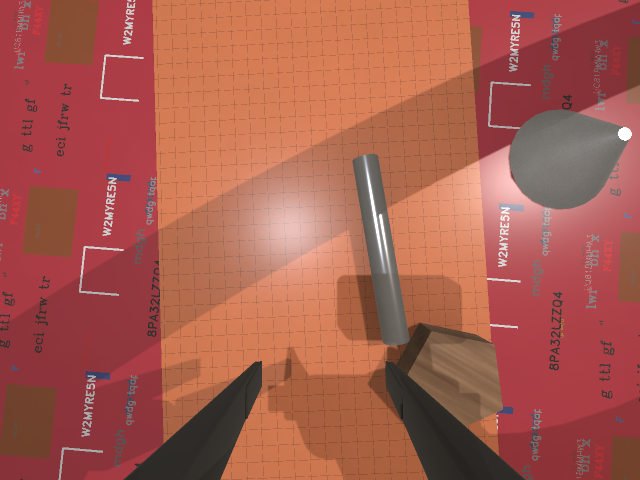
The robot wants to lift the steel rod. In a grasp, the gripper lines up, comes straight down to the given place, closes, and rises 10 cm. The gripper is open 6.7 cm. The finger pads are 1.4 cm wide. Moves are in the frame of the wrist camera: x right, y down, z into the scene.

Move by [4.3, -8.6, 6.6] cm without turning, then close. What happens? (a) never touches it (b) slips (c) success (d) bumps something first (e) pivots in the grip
b

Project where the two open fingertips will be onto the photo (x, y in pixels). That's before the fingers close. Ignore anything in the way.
[334, 222] and [422, 221]

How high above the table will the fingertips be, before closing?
1.6 cm
